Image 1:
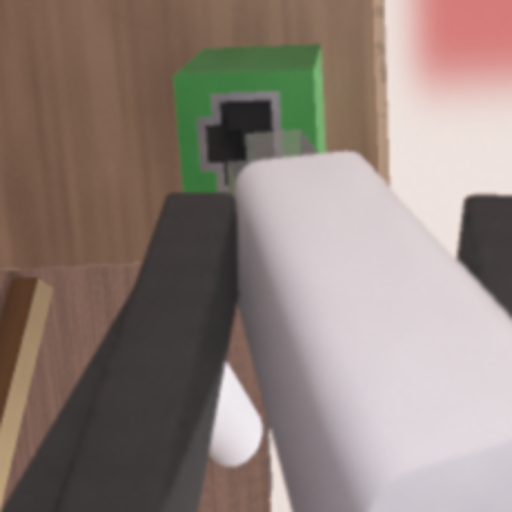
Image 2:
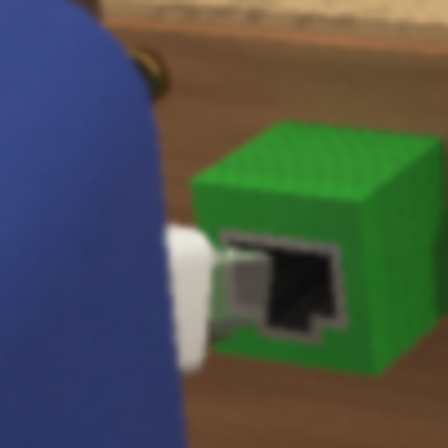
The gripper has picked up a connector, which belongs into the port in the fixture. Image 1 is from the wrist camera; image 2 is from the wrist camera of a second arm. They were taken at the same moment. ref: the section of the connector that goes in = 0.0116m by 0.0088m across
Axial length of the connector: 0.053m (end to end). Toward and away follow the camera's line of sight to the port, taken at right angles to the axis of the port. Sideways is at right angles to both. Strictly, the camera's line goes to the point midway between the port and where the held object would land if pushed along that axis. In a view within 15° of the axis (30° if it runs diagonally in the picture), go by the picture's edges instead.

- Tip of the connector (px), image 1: [273, 176]
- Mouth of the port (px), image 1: [248, 142]
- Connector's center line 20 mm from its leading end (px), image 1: [314, 255]
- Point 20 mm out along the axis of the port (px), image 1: [219, 204]
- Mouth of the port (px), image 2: [283, 279]
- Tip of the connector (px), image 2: [219, 279]
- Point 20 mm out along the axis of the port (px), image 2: [179, 358]
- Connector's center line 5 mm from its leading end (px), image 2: [192, 283]
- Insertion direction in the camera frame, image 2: [0.47, -0.47, 0.75]
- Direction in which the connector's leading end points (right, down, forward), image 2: [0.45, -0.19, 0.87]
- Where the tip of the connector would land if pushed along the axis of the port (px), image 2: [280, 234]
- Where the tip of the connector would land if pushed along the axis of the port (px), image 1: [283, 143]
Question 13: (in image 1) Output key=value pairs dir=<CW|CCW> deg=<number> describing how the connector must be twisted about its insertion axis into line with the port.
dir=CCW deg=3
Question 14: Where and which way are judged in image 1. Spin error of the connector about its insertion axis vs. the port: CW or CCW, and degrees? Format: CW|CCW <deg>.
CW 3
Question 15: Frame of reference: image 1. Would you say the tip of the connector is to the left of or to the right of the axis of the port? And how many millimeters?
4.7 mm right
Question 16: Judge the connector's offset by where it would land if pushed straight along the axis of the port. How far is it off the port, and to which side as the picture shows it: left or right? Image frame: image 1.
4.7 mm to the right
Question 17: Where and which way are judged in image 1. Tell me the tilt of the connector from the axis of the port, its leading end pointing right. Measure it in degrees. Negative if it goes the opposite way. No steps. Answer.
-17
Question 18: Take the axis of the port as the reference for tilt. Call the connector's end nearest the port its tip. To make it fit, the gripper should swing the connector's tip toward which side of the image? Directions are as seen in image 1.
Right
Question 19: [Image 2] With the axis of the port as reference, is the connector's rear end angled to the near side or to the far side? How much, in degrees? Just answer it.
12° to the near side
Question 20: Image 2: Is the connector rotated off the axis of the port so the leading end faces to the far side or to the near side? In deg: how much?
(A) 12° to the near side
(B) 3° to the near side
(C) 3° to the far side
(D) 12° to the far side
D
